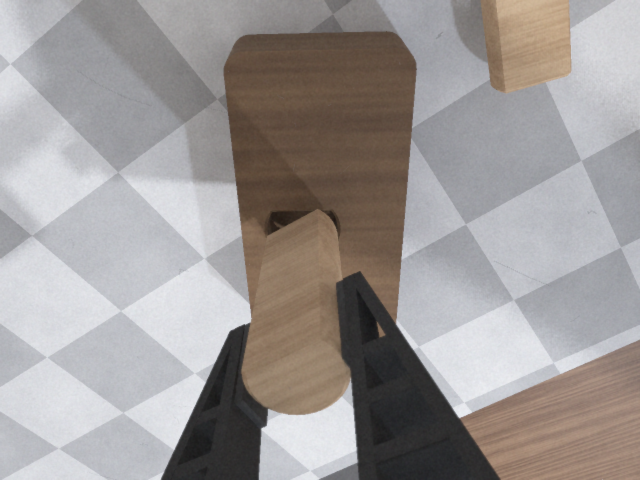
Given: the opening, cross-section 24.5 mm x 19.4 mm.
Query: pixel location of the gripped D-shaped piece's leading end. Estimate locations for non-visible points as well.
(302, 237)
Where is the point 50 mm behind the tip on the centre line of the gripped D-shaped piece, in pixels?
(299, 317)
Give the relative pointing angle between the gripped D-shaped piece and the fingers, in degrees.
8°
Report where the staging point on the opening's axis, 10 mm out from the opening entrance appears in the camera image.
(302, 246)
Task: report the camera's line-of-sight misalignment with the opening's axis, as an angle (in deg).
32°
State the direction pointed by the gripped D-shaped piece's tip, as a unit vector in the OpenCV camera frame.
[-0.01, -0.41, 0.91]
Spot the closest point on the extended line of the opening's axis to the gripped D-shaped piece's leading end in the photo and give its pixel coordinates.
(302, 236)
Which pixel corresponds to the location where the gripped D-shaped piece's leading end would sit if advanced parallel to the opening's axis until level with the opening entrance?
(302, 230)
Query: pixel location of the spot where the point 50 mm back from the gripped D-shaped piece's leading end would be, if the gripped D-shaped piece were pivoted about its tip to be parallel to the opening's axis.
(302, 339)
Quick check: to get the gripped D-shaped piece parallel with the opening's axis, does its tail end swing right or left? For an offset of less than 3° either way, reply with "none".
none
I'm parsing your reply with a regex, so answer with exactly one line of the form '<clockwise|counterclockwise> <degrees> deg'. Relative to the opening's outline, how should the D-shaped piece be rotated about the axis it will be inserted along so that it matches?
clockwise 28 deg
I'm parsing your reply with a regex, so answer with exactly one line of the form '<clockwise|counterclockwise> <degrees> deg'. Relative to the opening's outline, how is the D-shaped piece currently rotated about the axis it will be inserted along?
counterclockwise 28 deg
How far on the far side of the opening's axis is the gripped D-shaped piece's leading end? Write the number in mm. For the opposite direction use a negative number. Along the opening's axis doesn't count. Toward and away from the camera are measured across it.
0.2
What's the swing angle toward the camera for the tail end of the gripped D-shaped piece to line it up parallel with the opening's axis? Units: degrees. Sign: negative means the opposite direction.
-8
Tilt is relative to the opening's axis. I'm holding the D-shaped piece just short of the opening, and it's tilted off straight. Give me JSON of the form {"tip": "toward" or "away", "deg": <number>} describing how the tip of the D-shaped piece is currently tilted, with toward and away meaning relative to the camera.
{"tip": "away", "deg": 8}
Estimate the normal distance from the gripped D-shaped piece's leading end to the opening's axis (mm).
0.2 mm
